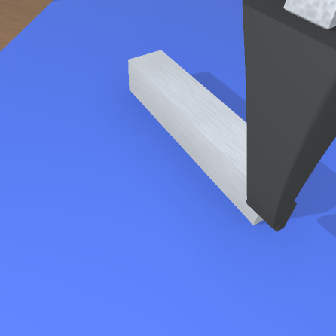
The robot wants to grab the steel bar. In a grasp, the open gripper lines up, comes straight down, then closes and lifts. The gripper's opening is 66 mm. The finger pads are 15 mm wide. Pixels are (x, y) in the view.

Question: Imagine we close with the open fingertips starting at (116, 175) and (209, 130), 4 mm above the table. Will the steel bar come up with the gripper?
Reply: No
